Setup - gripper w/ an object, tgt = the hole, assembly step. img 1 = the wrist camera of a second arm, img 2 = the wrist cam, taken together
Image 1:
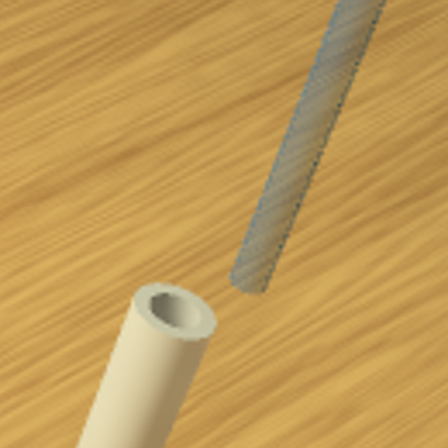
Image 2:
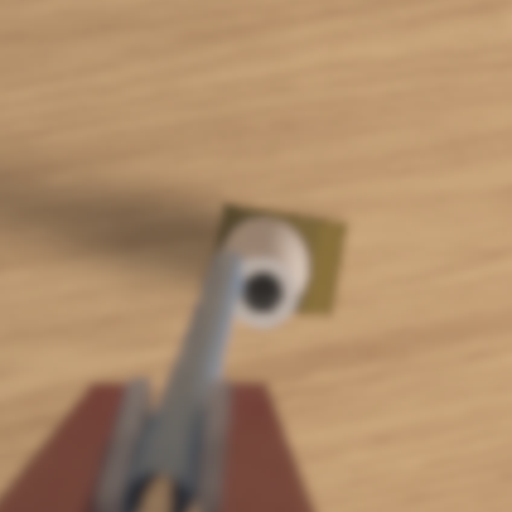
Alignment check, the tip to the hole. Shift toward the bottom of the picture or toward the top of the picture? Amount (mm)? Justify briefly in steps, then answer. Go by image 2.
Tip at (227, 265), hole at (262, 292)
Gap along the axis ≈ 7.7 mm
Pushed straight in, it lands at (229, 262)
Its miss has a component of 30.4 px toward the top of the picture
Scale that way ≈ 6.15 px/mm
Offset = 30.4 / 6.15 = 4.9 mm
So: 4.9 mm down

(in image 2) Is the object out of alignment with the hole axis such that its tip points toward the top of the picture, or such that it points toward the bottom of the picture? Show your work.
Tip at (227, 265)
50 mm back along its center line: (214, 310)
If it were straight, that would be at (217, 294)
The difference has a component of 16.0 px toward the bottom of the picture
At about 7.88 px/mm, that's 16.0 / 7.88 = 2.0 mm
Its rear end leans asin(2.0 / 50) = 2° that way, so its tip points toward the top of the picture
So: Up
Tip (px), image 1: (247, 283)
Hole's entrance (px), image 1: (175, 310)
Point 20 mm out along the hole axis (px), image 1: (227, 181)
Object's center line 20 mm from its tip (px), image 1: (303, 144)
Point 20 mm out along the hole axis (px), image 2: (261, 304)
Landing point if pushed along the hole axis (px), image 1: (227, 329)

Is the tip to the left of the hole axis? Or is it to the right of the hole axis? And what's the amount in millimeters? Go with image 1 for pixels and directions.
7.3 mm right

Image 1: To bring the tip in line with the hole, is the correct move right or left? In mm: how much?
7.3 mm left
